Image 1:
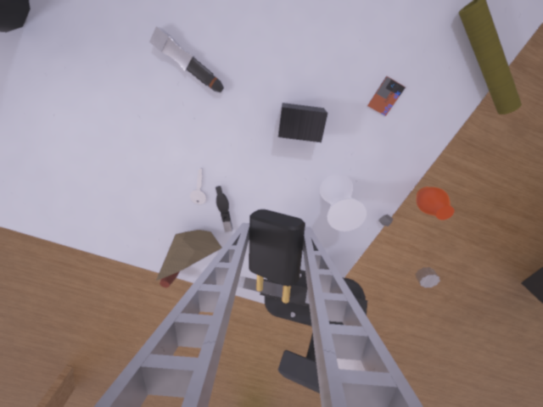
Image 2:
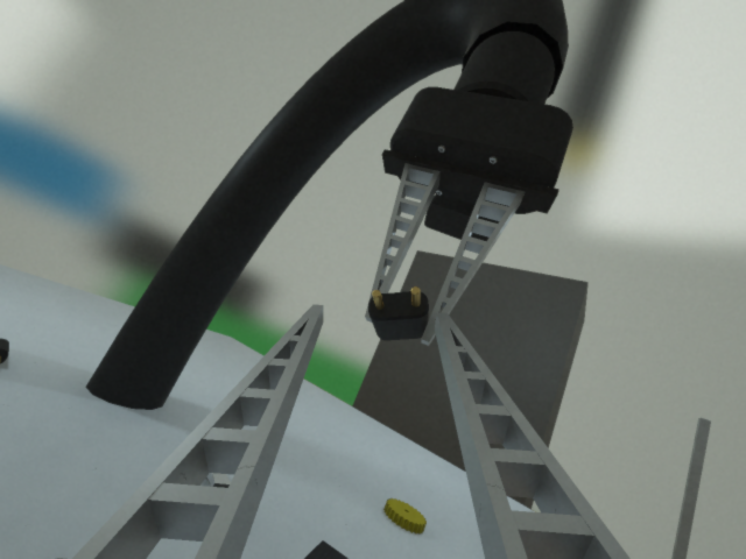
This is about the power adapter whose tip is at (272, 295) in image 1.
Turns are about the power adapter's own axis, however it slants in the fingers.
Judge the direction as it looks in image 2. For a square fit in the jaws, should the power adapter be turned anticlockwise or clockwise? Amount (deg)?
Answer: Clockwise, 27°
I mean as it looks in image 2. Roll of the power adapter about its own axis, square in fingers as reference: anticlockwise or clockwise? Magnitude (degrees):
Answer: Anticlockwise, 27°
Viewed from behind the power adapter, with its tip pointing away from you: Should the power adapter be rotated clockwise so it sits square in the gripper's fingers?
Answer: No
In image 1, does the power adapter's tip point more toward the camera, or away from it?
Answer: Away
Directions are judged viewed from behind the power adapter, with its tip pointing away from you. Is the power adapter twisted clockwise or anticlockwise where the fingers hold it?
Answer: Clockwise
